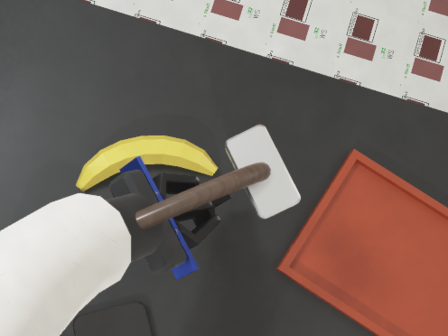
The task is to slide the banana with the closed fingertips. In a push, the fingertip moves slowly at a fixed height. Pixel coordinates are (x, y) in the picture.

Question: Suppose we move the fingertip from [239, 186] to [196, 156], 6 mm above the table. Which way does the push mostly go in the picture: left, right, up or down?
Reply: left

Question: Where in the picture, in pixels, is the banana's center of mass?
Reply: [144, 156]

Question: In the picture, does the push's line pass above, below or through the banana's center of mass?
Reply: Above it

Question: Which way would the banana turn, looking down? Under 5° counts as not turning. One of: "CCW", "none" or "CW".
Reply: CCW
